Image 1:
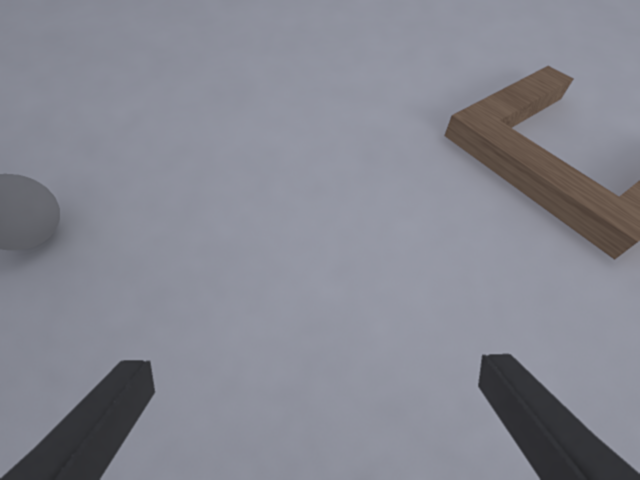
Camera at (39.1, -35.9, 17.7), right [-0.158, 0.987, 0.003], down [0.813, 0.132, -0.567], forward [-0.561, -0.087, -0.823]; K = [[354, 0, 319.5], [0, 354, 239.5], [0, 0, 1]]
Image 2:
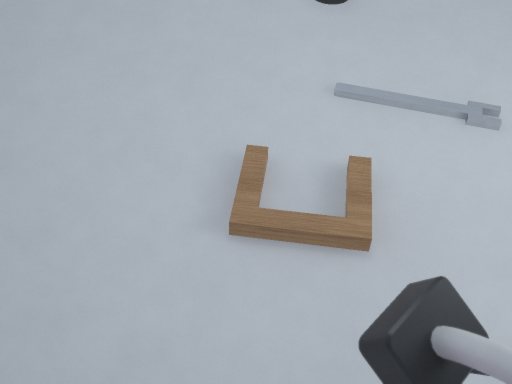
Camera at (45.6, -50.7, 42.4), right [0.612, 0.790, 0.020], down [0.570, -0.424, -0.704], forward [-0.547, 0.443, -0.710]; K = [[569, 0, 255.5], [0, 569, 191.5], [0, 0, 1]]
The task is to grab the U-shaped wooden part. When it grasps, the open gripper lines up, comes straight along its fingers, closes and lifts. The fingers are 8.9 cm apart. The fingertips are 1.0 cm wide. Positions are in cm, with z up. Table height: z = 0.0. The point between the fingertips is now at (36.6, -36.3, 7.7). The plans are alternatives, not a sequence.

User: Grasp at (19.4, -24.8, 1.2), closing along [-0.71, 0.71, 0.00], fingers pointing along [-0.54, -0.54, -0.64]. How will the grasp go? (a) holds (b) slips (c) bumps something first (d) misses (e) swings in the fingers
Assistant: a

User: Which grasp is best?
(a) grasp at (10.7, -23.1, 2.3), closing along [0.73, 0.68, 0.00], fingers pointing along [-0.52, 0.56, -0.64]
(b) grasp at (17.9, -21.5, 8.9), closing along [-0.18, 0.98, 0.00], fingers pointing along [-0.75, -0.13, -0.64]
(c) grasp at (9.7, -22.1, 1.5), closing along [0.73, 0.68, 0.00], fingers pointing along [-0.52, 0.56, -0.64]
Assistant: (c)

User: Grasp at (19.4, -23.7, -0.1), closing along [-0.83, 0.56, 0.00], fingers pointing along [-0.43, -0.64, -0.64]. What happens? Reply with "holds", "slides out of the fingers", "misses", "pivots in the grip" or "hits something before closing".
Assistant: hits something before closing

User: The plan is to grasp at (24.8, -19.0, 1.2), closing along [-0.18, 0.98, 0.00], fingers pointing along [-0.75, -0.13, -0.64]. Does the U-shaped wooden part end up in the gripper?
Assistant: No.

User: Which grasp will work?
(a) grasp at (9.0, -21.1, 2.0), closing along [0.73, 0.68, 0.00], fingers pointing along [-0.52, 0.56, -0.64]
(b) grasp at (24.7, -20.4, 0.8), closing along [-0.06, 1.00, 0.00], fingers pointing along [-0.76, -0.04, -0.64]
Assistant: (a)

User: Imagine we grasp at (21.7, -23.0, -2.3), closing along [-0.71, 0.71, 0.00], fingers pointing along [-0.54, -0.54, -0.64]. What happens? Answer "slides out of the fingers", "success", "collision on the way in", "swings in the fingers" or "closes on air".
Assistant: collision on the way in
